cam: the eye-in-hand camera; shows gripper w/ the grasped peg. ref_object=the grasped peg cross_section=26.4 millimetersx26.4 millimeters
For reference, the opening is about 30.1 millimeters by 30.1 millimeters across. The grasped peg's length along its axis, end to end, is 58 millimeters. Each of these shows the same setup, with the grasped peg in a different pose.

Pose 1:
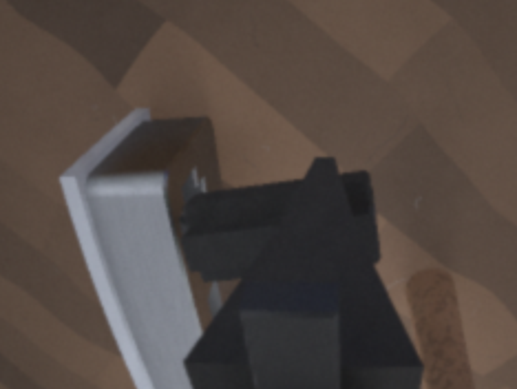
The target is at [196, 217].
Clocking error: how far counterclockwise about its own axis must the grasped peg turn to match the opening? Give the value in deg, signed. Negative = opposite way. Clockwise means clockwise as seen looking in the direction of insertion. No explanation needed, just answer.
+10
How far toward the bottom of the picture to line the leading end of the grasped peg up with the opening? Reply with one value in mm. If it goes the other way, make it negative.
-7.2
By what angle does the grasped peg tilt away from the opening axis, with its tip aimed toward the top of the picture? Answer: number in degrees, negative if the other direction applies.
-6
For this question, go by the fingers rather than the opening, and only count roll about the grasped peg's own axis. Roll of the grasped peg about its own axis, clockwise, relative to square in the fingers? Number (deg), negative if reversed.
+14
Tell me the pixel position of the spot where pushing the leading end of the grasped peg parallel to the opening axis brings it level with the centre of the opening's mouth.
[179, 238]

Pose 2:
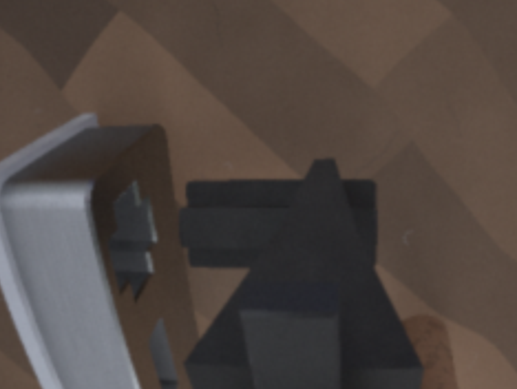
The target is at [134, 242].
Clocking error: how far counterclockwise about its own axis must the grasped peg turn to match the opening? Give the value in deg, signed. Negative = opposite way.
+19
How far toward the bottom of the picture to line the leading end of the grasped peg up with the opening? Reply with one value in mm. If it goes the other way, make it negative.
+6.2
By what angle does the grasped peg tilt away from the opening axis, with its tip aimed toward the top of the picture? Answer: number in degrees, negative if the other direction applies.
0
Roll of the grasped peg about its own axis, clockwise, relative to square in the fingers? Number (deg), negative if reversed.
+28
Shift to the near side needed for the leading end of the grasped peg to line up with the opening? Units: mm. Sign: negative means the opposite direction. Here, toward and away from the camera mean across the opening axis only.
+14.0
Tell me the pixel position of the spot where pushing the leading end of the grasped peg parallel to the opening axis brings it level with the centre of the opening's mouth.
[152, 222]

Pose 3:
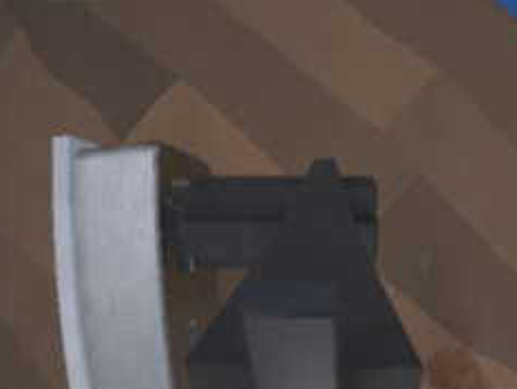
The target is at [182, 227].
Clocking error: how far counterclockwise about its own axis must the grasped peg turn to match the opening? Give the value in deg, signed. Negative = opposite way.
-26
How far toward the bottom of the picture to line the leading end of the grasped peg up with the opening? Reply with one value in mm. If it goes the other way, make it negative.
+1.6
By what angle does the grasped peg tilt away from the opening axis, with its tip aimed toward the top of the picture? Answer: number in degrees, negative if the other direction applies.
+4
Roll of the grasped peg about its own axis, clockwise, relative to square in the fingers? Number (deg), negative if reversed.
+10
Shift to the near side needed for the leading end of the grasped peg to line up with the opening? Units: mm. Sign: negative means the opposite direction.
-7.2
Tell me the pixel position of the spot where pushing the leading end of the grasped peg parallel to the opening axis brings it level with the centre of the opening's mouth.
[175, 222]

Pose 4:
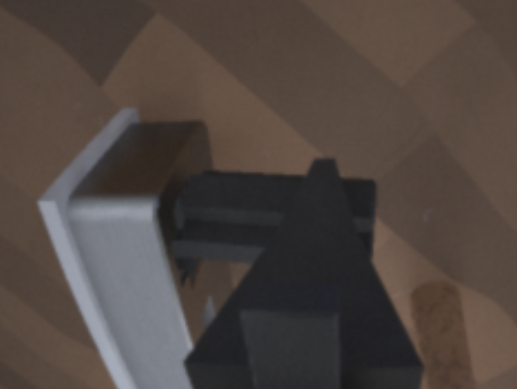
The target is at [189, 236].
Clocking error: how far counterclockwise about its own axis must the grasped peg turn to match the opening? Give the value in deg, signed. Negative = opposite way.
-24
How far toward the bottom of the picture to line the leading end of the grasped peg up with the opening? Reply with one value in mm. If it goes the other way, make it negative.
+7.6
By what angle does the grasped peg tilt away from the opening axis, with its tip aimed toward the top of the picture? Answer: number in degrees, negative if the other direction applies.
+4
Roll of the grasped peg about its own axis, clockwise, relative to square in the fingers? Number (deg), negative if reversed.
-24
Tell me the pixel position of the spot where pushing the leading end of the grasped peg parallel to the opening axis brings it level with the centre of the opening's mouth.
[186, 213]
